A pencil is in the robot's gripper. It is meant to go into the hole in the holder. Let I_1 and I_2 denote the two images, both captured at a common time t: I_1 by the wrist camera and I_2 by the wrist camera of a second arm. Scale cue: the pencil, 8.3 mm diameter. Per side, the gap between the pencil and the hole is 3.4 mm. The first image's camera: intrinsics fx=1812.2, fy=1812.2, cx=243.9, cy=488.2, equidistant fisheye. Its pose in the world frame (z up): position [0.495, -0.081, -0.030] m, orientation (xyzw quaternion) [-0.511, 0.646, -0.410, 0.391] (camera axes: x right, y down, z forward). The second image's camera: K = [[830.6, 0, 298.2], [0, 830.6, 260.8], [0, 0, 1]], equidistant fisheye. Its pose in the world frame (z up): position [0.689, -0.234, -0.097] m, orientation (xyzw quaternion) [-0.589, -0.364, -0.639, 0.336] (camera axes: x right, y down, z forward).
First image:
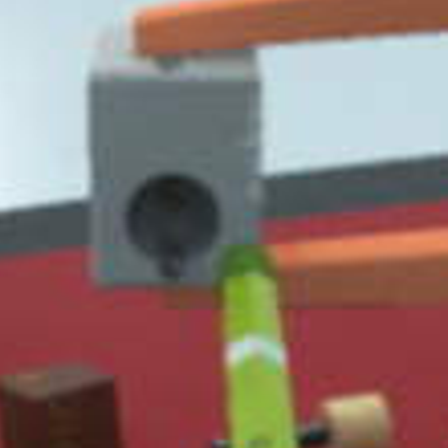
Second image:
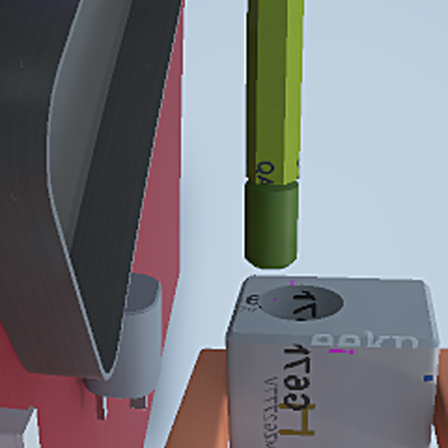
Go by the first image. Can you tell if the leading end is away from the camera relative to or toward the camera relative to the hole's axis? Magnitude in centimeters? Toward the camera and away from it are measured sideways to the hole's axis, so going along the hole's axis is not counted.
0.4 cm away
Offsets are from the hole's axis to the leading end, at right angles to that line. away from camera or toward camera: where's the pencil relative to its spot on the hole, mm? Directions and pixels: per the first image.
away from camera, 4 mm
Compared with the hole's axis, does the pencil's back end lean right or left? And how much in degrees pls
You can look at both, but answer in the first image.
0 degrees
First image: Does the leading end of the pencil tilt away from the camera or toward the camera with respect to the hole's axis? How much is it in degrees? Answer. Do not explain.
1 degree away
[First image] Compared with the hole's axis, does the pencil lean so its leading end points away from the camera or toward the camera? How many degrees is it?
1 degree away
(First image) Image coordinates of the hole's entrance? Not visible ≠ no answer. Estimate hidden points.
(172, 219)
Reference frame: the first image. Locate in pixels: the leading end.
(245, 267)
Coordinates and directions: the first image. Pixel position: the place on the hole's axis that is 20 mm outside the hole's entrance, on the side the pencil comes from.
(170, 259)
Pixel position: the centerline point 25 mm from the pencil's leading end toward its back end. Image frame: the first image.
(250, 320)
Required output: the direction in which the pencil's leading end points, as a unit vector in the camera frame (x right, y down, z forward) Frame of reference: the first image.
[-0.03, -0.41, 0.91]
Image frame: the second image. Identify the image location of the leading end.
(270, 262)
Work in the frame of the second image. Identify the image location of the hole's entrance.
(300, 302)
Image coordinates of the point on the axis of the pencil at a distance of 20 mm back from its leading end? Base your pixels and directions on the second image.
(272, 138)
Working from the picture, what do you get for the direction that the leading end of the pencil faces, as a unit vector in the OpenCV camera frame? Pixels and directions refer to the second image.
[-0.03, 0.93, 0.38]
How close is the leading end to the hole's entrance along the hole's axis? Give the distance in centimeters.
1.2 cm
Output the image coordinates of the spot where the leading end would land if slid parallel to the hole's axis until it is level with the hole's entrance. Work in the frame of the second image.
(271, 329)
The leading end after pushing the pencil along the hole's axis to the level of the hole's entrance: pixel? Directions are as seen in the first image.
(243, 243)
